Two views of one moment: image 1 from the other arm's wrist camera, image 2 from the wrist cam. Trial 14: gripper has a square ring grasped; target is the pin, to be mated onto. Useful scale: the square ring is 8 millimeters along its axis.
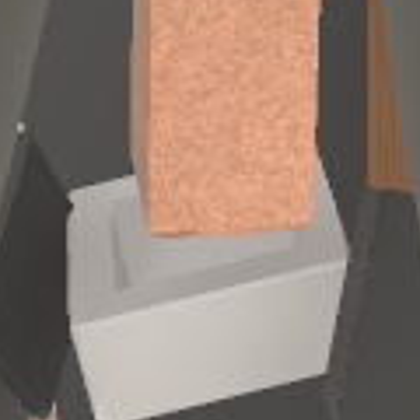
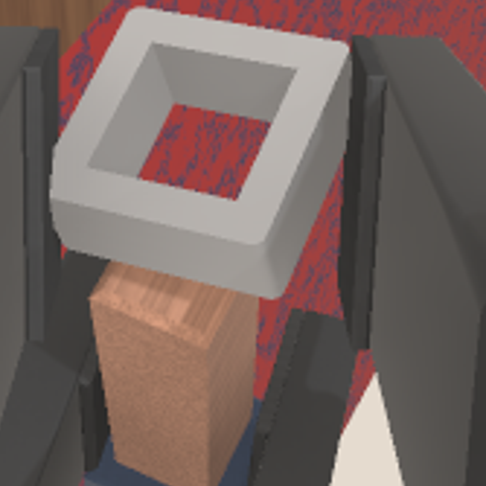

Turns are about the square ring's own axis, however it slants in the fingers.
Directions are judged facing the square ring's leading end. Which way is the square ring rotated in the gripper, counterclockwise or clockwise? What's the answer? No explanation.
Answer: counterclockwise

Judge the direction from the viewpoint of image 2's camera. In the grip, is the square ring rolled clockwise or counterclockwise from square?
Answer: clockwise

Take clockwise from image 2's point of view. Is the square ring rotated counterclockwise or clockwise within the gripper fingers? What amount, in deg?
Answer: clockwise, 21.8 degrees

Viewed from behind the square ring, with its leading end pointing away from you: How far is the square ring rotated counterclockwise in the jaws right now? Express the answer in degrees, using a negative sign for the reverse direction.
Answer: -21.8
